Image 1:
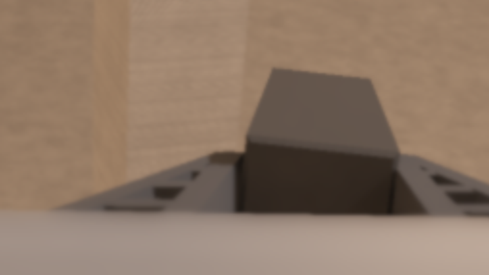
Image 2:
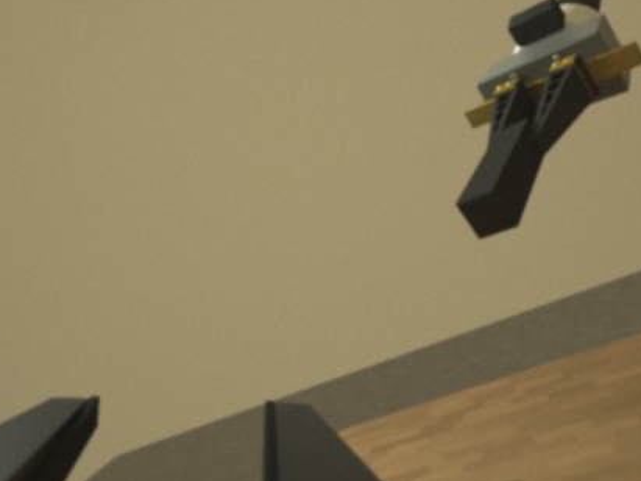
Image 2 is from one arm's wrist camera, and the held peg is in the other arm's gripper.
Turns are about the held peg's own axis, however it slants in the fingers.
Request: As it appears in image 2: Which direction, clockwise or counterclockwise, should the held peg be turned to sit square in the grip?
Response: clockwise
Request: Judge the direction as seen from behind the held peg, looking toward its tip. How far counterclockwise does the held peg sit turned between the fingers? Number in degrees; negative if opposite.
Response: -5.6
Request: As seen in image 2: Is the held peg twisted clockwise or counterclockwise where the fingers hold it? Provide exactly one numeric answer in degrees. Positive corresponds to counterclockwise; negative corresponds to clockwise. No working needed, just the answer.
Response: 5.6
